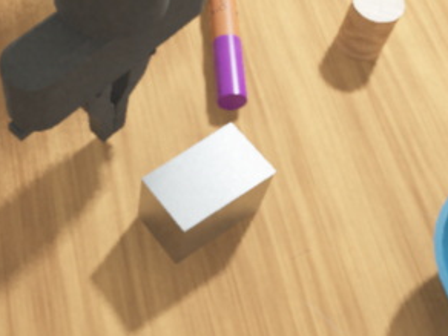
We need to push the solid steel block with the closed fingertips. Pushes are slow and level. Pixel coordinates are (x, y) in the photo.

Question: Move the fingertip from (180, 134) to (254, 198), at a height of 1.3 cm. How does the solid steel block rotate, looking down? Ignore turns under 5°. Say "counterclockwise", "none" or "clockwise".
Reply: clockwise
